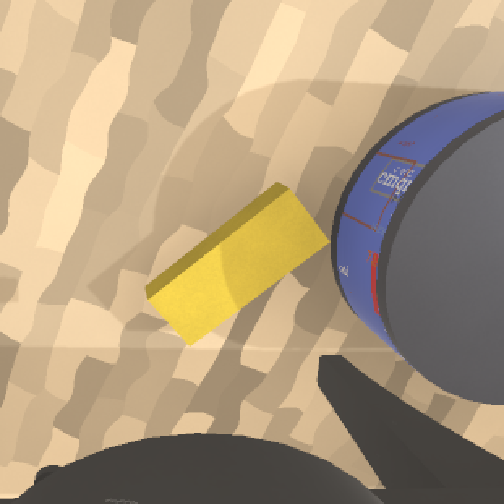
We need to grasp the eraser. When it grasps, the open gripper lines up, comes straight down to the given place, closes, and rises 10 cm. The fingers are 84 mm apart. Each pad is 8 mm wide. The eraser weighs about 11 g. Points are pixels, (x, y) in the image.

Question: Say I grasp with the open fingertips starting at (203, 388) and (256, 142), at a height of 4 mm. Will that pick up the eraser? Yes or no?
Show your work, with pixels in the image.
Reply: Way in: clear.
The fingers overlap it by 7 mm from their tips.
Width at the pads: 33 mm
Once gripped, the pads press on it about 10° from head-on.
Weight: about 11 g
Center of mass: (232, 265), 0 mm horizontally from the middle of where it's gripped
The pads can hold that.
Answer: Yes
